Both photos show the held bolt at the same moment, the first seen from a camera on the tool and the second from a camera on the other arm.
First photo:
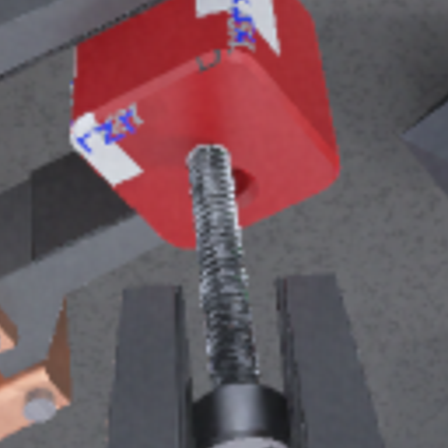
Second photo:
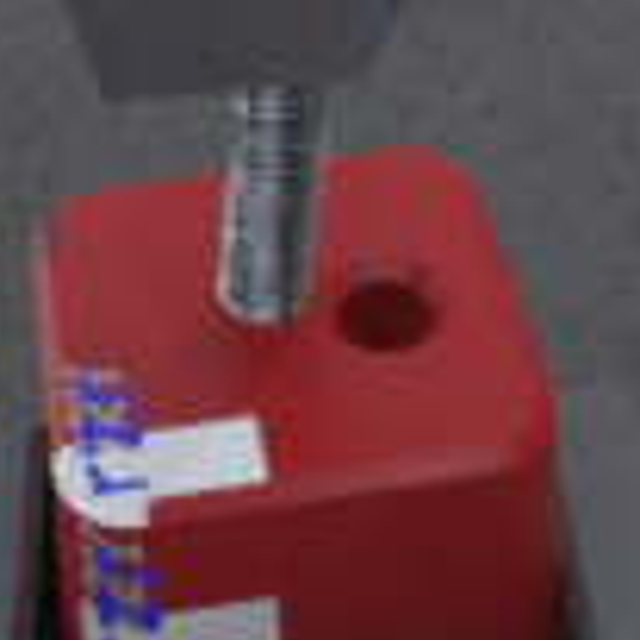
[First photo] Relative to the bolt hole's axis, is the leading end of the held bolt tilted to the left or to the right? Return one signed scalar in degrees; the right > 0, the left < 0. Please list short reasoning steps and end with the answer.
Leading end at (207,155)
20 mm back along its center line: (230,337)
If it were straight, that would be at (220,323)
The difference has a component of 8.4 px to the right
At about 9.91 px/mm, that's 8.4 / 9.91 = 0.8 mm
Its tail end leans asin(0.8 / 20) = 2° that way, so its leading end points to the left
=> -2
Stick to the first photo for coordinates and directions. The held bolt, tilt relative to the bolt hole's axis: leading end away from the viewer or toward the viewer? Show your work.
Leading end at (207,155)
20 mm back along its center line: (230,337)
If it were straight, that would be at (220,323)
The difference has a component of 16.3 px away from the viewer
At about 6.49 px/mm, that's 16.3 / 6.49 = 2.5 mm
Its tail end leans asin(2.5 / 20) = 7° that way, so its leading end points toward the viewer
=> toward
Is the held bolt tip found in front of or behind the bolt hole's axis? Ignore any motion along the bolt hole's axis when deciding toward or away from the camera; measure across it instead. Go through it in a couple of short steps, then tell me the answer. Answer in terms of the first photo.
The first photo: leading end at (207,155), bolt hole at (227,189)
The second photo: leading end at (262,294), bolt hole at (384,301)
Let g be the gap along the axis, d the offset away from the first photo's camera, and s the offset to the right in the first photo
s ≈ -2.0 mm
In the first photo it looks -3.6 mm out along the axis: 0.78 g + 0.63 d = -3.6
In the second photo it looks -6.6 mm across the axis (right is positive): 0.95 d + 0.31 s = -6.6
Solving: g = 0.5 mm, d = -6.3 mm
=> in front
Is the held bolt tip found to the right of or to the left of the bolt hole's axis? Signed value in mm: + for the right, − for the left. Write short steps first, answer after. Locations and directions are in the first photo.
Leading end at (207,155), bolt hole at (227,189)
Gap along the axis ≈ 0.4 mm
Pushed straight in, it lands at (207,152)
Its miss has a component of 16.8 px to the left
Scale that way ≈ 8.61 px/mm
Offset = 16.8 / 8.61 = 2.0 mm
=> -2.0
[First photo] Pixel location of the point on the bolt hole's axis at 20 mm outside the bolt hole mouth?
(242,357)
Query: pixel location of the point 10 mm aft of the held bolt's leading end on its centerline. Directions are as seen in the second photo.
(278,140)
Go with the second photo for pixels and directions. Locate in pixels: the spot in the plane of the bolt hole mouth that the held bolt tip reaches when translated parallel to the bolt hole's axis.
(263,301)
